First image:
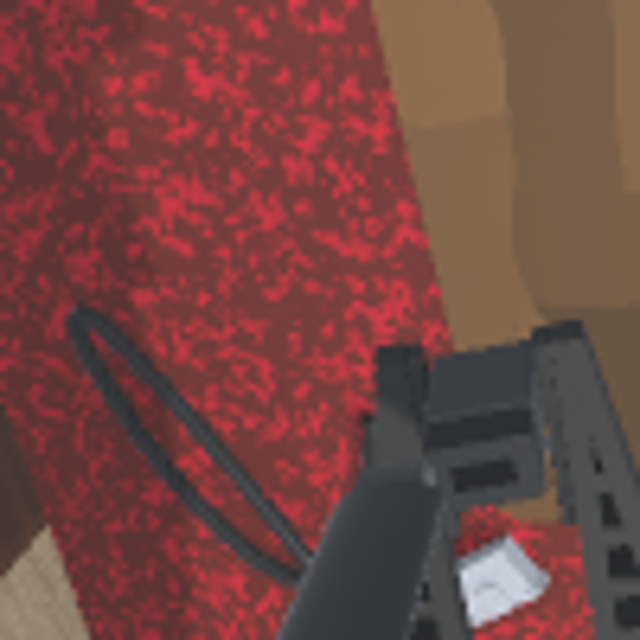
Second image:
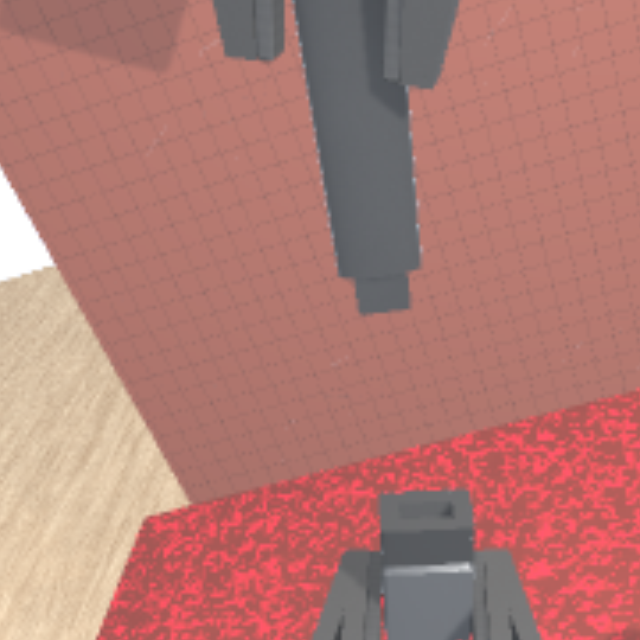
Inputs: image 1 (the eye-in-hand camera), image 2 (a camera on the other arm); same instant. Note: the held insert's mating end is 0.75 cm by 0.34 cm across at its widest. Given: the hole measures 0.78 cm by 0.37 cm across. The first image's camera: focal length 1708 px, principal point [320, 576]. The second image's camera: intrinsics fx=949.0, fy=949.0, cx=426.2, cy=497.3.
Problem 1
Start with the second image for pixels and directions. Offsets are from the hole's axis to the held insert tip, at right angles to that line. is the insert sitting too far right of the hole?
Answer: no
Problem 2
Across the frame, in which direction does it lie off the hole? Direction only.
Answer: left
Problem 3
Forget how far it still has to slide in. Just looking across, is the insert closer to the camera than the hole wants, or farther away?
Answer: farther away
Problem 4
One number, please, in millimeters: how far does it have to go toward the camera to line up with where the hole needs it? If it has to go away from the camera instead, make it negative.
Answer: +17 mm
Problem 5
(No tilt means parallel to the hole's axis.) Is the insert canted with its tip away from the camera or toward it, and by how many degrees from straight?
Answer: Tip toward the camera, 6°
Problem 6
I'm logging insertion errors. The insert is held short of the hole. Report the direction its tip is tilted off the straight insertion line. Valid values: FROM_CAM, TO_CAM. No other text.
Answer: TO_CAM
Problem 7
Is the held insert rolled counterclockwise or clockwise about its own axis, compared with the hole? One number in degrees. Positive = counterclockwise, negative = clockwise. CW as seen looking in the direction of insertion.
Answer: 1
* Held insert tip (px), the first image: [398, 478]
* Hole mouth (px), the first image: [483, 475]
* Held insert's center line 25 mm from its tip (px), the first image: [352, 610]
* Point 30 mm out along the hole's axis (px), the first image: [476, 634]
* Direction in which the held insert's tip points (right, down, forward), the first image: [0.21, -0.53, 0.82]
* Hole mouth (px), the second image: [426, 509]
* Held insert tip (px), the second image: [384, 308]
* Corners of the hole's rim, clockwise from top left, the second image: [398, 503], [451, 500], [454, 516], [399, 519]
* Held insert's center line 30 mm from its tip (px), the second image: [356, 81]
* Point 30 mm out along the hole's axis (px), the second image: [424, 319]
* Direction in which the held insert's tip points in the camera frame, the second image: [0.09, 0.85, 0.52]
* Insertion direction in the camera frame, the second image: [0.01, 0.80, 0.60]
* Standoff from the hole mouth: 23 mm
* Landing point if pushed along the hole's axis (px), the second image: [389, 445]
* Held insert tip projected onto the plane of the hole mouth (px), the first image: [412, 363]
